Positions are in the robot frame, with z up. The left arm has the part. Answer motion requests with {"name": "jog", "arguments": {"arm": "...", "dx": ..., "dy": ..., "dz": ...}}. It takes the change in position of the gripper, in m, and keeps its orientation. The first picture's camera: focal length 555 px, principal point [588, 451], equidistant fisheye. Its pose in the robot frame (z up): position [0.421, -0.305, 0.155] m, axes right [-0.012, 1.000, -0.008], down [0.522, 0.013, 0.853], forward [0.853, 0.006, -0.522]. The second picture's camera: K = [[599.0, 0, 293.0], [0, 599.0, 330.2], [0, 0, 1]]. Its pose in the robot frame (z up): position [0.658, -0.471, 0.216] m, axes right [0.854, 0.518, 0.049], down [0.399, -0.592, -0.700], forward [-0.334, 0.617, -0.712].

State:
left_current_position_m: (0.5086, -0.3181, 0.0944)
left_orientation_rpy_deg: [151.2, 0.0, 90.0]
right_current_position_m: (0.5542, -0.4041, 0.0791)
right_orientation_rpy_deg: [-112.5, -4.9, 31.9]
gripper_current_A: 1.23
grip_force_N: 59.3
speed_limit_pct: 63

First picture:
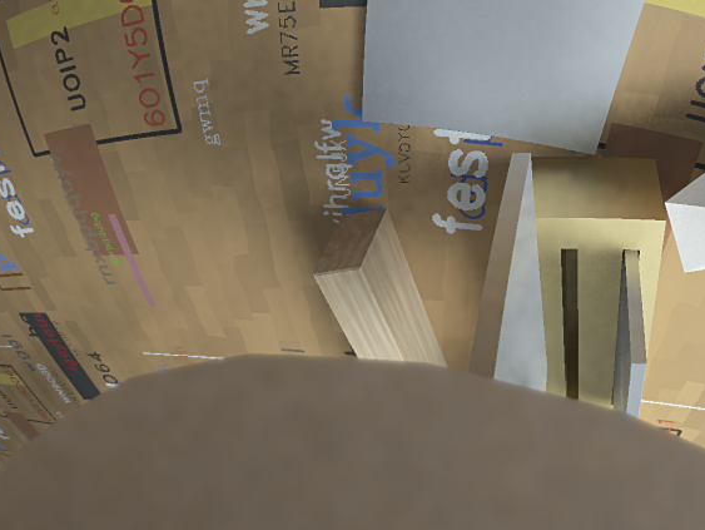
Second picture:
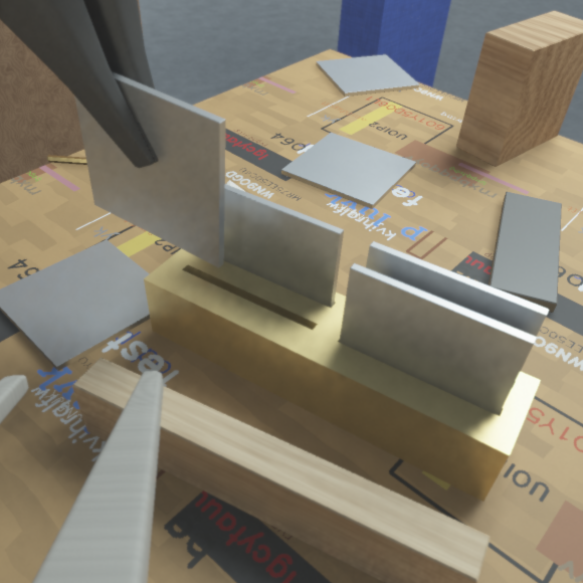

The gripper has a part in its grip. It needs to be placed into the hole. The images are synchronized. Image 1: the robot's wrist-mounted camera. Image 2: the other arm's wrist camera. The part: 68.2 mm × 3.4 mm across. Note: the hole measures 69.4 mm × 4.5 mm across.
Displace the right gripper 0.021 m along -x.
{"name": "jog", "arguments": {"arm": "right", "dx": -0.0210, "dy": 0.0000, "dz": 0.0000}}
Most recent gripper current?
1.23 A
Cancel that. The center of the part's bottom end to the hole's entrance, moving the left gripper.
{"name": "jog", "arguments": {"arm": "left", "dx": 0.0416, "dy": 0.0076, "dz": -0.0206}}
